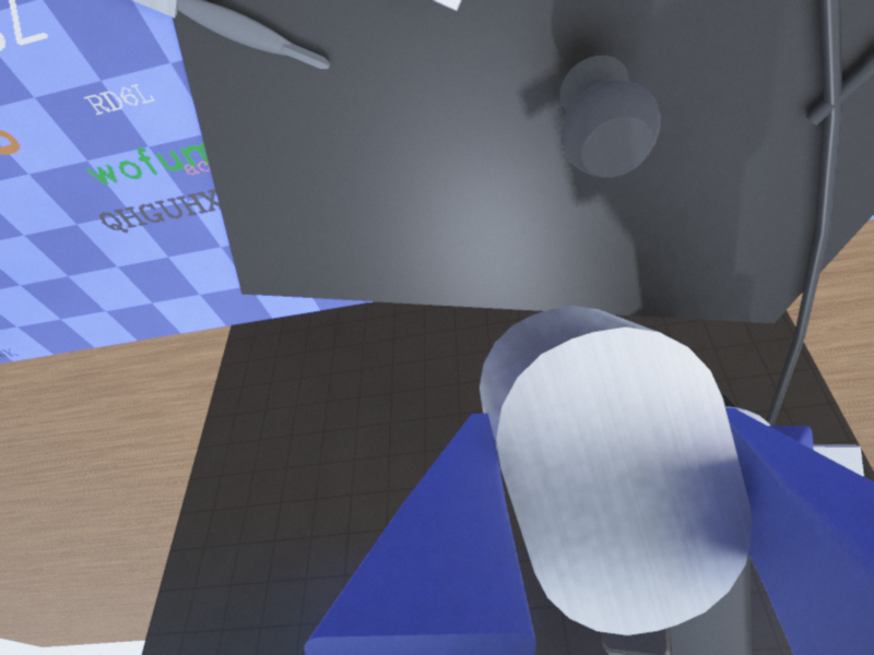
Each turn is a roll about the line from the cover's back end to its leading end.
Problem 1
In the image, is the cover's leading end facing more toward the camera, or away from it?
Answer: away

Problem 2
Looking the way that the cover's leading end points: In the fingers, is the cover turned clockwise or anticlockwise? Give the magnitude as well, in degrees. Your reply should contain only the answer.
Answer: 17.0 degrees anticlockwise

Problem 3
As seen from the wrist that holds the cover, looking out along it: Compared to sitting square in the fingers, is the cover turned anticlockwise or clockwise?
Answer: anticlockwise

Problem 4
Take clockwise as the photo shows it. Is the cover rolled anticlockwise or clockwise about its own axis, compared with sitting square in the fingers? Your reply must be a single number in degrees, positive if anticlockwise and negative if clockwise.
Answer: +17.0

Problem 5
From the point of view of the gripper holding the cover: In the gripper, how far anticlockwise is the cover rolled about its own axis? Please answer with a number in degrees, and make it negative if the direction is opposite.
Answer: +17.0
